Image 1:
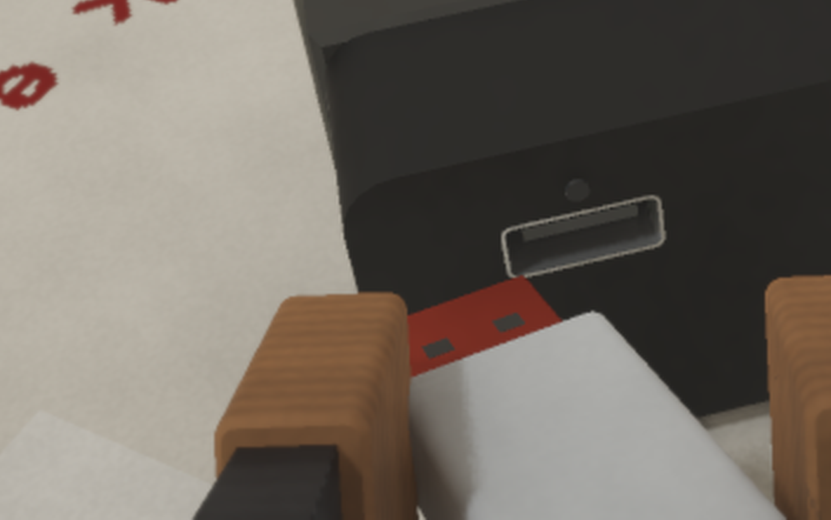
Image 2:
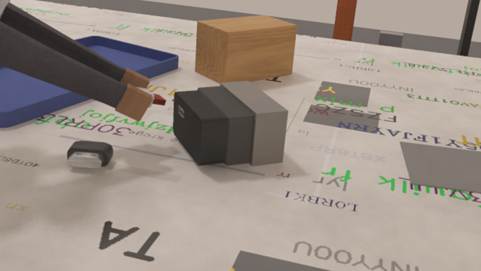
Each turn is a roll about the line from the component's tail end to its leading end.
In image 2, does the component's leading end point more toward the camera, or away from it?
away

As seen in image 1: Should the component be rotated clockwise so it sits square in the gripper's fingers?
yes

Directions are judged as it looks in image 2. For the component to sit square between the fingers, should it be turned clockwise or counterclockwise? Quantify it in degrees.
clockwise, 7°

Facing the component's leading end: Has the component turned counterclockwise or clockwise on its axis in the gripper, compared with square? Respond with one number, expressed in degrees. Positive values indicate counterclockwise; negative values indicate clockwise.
-7

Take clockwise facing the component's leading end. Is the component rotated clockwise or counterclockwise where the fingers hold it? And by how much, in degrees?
clockwise, 7°
